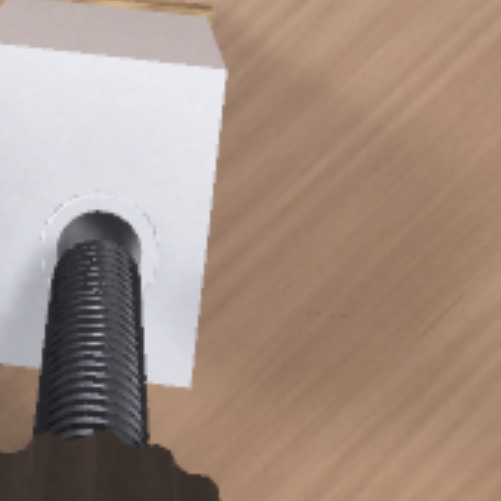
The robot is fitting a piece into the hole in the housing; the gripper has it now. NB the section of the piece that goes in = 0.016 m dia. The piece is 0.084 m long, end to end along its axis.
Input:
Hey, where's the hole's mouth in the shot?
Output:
[99, 252]
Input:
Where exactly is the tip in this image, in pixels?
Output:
[96, 278]
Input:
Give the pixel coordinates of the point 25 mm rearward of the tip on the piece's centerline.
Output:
[93, 357]
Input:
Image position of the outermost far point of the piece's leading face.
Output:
[91, 316]
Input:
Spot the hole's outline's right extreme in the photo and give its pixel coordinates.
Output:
[141, 258]
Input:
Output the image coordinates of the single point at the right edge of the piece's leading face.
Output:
[136, 283]
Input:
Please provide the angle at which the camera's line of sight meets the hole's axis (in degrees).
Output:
21.0
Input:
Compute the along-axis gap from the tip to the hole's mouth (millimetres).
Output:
19.8
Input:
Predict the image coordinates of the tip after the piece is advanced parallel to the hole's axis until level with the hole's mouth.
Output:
[100, 238]
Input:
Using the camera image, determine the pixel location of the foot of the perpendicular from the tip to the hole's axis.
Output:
[94, 294]
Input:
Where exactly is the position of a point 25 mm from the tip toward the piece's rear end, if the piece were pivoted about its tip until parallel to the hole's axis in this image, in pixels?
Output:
[88, 343]
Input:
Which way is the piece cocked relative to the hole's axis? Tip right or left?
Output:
left
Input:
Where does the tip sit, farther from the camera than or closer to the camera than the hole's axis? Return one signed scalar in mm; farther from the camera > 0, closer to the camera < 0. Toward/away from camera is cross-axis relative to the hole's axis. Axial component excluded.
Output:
-2.8
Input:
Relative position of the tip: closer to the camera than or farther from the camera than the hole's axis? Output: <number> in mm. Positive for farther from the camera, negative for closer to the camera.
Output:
-2.8
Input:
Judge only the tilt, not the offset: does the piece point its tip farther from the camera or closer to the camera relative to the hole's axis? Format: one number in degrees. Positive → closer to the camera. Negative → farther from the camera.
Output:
4.9
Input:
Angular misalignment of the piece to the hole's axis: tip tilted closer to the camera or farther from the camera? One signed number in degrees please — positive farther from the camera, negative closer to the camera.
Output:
-4.9
